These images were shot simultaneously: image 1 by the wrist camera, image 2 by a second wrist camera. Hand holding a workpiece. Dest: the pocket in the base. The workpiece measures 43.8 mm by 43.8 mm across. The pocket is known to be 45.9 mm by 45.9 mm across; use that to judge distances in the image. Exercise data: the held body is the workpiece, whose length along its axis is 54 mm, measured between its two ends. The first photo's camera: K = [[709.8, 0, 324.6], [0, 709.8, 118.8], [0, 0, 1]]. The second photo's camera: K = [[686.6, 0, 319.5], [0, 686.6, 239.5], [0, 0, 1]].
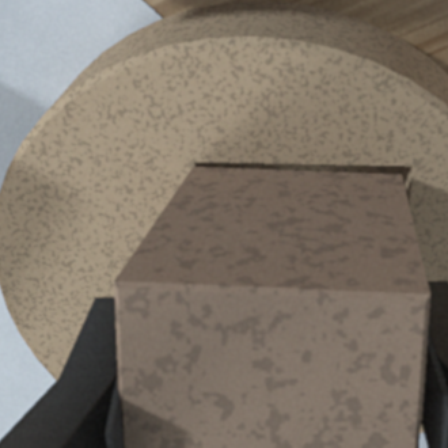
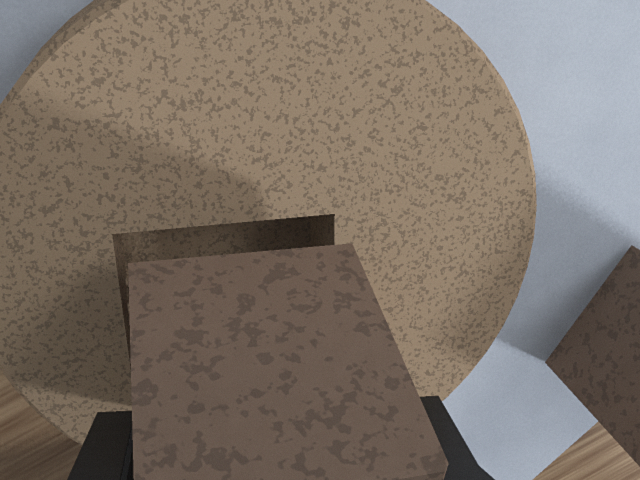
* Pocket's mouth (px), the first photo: (303, 252)
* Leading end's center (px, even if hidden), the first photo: (295, 265)
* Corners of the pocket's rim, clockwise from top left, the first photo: (194, 161), (412, 166), (400, 332), (208, 328)
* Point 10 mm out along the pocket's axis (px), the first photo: (301, 281)
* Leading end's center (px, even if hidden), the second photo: (243, 330)
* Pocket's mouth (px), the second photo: (232, 318)
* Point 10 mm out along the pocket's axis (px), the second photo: (238, 343)
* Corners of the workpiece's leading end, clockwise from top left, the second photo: (132, 263), (347, 244), (330, 383), (149, 407)
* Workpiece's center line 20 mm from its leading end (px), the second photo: (258, 403)
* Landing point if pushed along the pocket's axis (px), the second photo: (240, 318)
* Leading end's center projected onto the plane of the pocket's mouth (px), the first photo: (296, 251)

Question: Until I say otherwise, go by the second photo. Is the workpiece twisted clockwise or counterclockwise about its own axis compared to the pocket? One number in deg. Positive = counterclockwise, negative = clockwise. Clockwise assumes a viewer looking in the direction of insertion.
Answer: -1

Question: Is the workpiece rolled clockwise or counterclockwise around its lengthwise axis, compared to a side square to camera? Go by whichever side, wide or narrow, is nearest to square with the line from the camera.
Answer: Clockwise

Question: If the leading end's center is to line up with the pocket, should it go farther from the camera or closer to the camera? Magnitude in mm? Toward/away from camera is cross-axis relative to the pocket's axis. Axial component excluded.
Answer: 0 mm

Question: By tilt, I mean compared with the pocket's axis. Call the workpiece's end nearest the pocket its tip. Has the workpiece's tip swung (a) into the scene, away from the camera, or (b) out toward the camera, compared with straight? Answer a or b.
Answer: b

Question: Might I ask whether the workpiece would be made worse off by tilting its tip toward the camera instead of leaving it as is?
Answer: Yes

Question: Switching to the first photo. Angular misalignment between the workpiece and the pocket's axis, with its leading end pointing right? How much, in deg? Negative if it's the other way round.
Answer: 1

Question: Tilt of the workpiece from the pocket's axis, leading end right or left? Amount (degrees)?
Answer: 1° right
